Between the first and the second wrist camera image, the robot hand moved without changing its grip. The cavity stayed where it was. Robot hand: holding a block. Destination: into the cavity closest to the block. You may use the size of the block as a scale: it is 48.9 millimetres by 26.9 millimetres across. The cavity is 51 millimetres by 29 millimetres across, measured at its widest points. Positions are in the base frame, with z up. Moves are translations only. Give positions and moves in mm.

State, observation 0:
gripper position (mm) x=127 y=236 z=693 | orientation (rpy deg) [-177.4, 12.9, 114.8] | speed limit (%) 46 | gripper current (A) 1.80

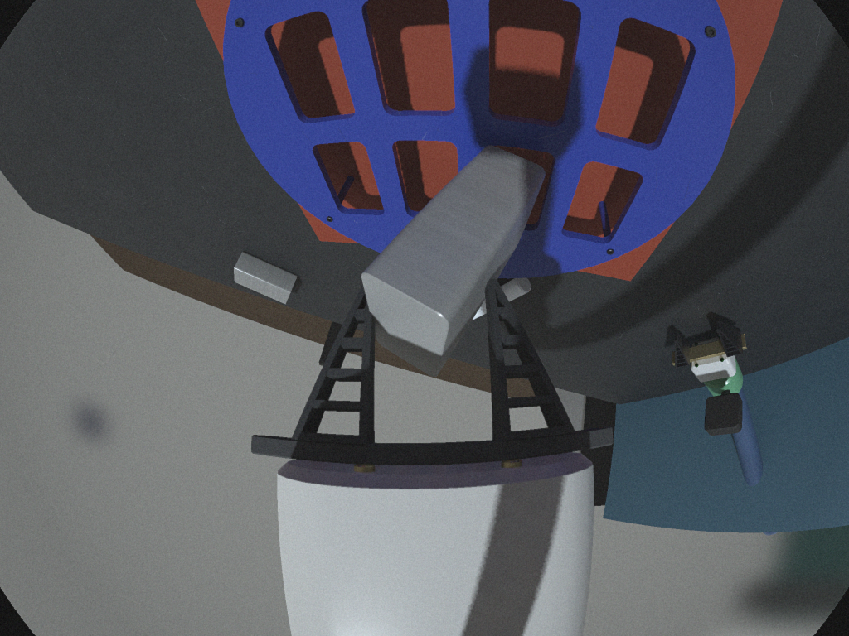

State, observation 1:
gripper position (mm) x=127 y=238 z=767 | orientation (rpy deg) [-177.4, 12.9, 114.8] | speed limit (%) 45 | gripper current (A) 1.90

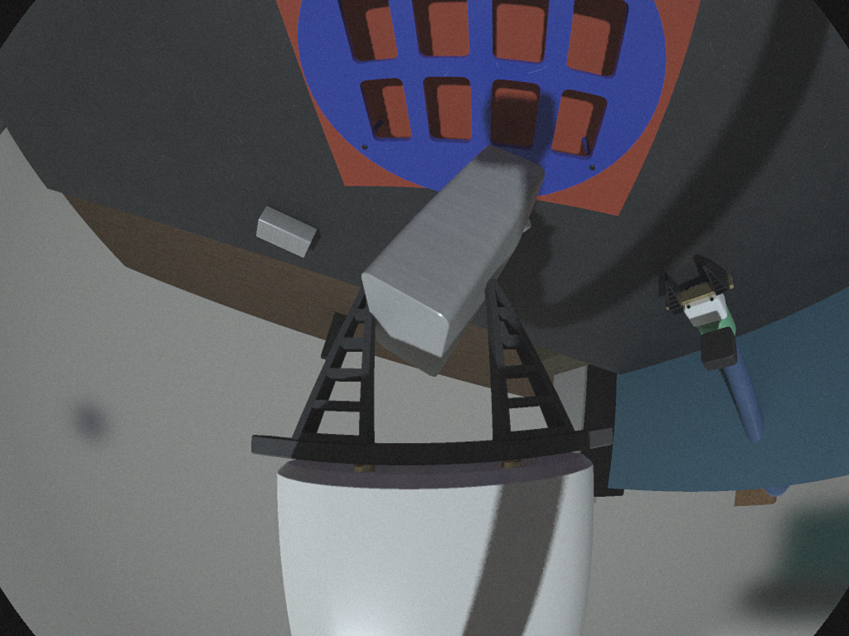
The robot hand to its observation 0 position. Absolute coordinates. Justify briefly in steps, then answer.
Now at x=127 y=238 z=767
Move by x=0 y=-2 z=-74
x: 127 + 0 = 127
y: 238 - 2 = 236
z: 767 - 74 = 693
=> x=127 y=236 z=693

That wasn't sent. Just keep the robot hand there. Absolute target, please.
x=127 y=238 z=767
